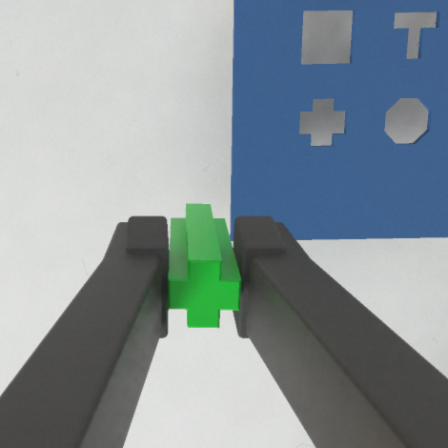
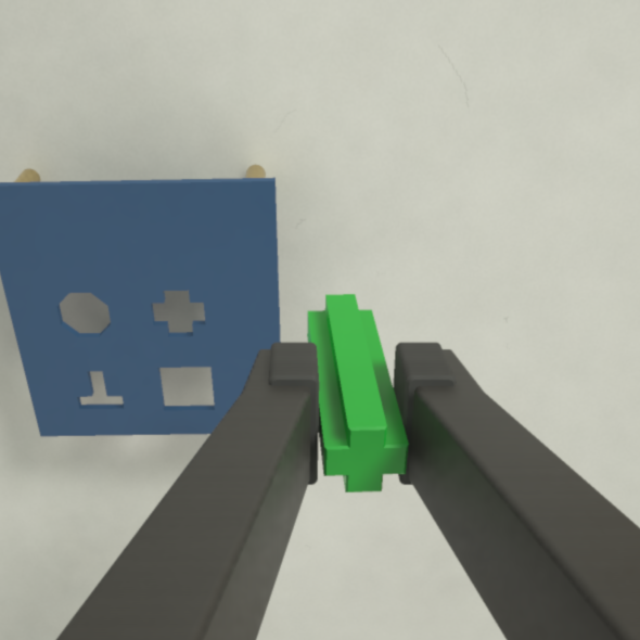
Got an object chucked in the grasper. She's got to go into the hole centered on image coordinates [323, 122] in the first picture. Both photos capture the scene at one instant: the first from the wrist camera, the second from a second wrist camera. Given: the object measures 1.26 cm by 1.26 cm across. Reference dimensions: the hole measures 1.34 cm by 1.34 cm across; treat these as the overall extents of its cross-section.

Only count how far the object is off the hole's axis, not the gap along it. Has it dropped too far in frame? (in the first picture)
Yes

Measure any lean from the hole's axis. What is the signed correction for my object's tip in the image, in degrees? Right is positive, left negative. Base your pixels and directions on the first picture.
-2°

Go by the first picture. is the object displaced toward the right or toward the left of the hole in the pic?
toward the left
